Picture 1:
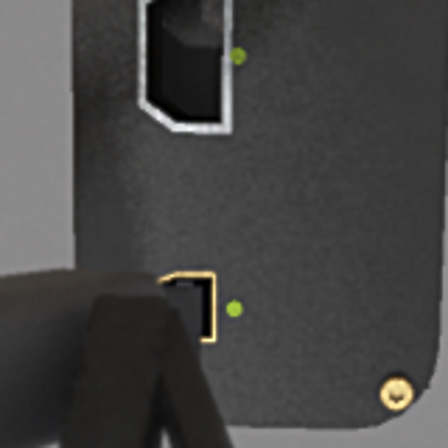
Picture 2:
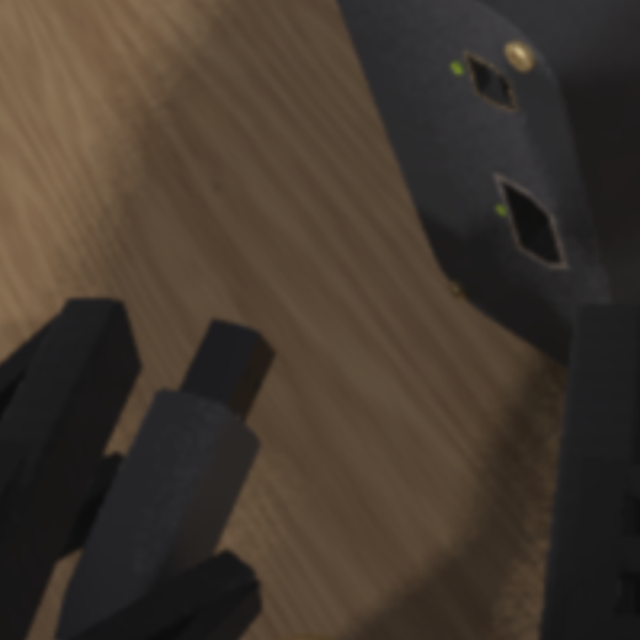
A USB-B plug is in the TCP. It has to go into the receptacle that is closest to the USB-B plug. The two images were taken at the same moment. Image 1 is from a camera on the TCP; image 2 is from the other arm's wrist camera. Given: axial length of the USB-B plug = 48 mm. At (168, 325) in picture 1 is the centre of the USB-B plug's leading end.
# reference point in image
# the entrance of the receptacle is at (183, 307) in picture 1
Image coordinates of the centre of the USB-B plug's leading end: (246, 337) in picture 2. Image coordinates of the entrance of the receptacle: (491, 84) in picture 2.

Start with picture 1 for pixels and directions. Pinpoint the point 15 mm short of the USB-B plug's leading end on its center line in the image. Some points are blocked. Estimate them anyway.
(88, 343)
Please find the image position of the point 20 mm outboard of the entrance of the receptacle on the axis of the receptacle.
(164, 338)
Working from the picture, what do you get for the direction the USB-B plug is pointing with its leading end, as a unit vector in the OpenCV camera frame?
[0.34, -0.10, 0.94]
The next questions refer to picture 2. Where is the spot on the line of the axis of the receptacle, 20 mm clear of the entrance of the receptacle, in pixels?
(392, 176)
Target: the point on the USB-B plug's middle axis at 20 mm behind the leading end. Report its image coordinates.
(185, 469)
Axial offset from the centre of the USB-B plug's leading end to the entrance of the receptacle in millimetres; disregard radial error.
47.9 mm
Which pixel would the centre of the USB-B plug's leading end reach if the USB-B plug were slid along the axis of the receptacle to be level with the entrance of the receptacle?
(482, 108)
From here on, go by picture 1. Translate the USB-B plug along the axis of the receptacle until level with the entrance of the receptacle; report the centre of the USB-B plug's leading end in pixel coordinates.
(213, 252)
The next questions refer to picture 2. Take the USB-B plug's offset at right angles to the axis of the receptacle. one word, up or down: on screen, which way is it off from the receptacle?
down
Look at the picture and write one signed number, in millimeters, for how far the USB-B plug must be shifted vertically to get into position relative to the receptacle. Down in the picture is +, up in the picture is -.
-1.7 mm
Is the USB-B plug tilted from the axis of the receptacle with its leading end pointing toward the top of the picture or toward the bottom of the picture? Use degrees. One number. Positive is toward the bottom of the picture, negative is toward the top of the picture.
-18.4
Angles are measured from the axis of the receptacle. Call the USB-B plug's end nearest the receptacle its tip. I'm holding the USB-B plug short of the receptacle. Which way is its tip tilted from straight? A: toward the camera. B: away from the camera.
B
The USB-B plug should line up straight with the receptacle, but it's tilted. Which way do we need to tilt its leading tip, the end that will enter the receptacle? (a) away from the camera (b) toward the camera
b
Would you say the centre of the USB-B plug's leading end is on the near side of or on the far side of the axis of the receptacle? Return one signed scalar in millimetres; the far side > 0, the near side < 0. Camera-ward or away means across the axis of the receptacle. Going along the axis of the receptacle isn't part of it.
8.0
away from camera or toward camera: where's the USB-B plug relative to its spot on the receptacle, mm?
away from camera, 8.0 mm
